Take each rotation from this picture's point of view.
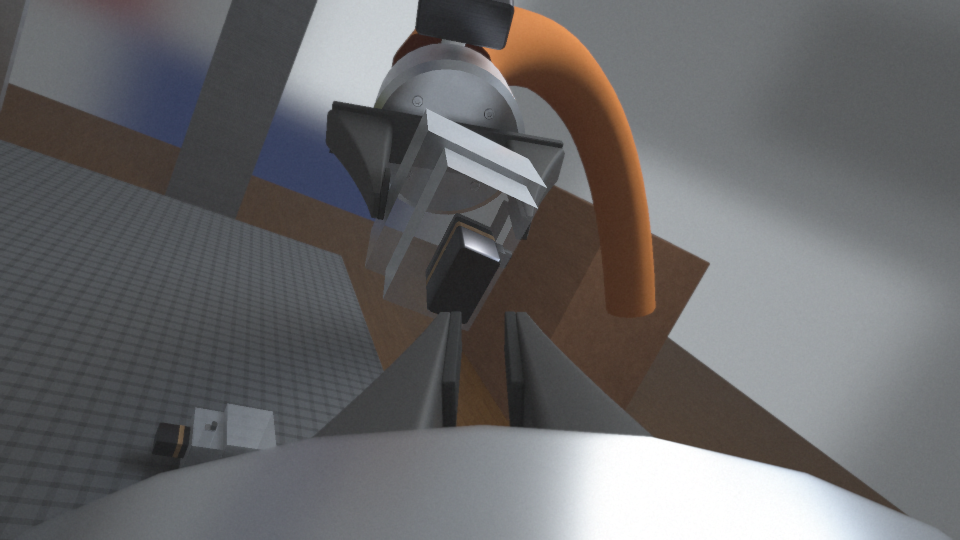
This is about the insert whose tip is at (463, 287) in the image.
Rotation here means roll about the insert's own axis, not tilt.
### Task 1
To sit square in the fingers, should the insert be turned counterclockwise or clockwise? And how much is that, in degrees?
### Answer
Counterclockwise, 16°
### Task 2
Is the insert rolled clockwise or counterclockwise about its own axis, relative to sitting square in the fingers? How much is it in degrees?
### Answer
Clockwise, 16°
